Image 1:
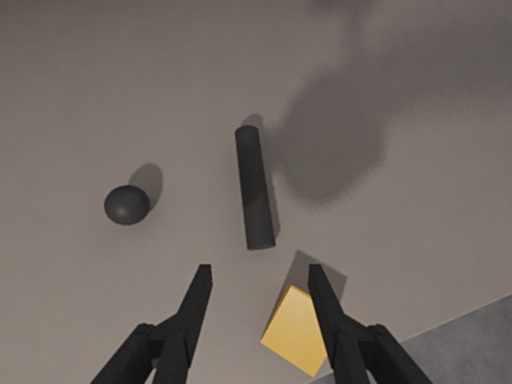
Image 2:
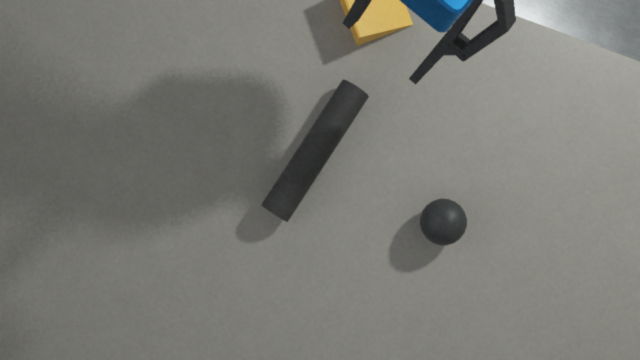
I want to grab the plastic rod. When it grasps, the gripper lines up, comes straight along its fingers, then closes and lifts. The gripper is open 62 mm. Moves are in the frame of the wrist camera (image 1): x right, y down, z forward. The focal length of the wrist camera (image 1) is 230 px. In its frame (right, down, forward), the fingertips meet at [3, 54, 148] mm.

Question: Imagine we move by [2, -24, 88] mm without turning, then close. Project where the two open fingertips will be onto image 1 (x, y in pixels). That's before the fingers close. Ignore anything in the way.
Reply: [230, 221] and [290, 221]

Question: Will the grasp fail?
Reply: No.

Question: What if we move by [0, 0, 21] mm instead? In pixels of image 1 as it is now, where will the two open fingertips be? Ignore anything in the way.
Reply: [217, 264] and [301, 264]

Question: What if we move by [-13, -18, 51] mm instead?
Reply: [208, 233] and [279, 233]

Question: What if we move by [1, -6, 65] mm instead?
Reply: [226, 243] and [293, 243]
